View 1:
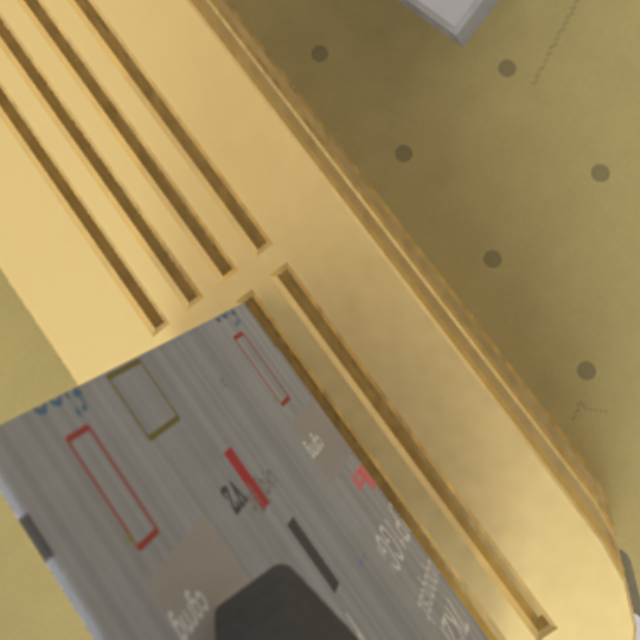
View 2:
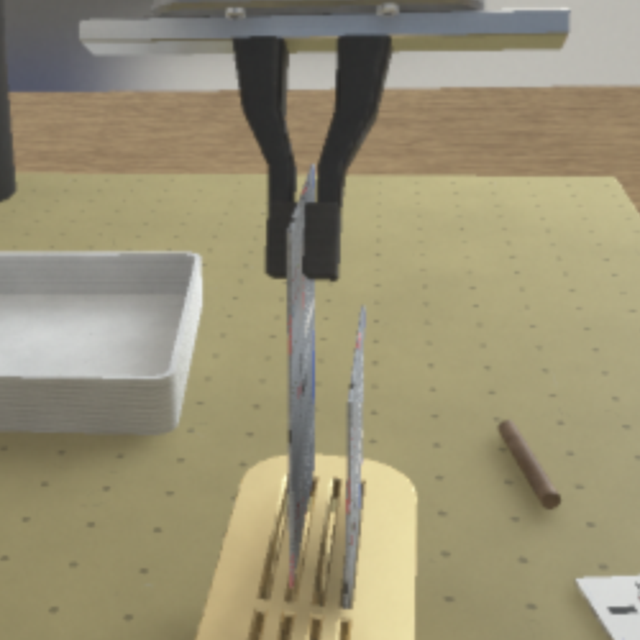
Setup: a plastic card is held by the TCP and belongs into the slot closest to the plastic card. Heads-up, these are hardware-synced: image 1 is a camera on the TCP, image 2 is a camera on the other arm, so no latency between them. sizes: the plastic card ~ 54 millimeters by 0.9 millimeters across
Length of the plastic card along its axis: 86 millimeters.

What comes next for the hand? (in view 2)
It's lined up and straight, so slide it straight in.
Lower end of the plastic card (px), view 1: (366, 475)
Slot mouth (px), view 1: (369, 471)
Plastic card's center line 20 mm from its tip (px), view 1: (345, 517)
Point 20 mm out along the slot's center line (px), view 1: (348, 510)
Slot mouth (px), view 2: (302, 533)
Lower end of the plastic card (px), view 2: (302, 523)
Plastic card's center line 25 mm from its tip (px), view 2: (302, 435)
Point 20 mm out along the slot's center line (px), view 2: (302, 463)
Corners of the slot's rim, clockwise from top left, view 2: (309, 478), (316, 478), (294, 599), (287, 598)
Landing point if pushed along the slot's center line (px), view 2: (302, 533)
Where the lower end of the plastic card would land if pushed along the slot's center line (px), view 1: (369, 470)
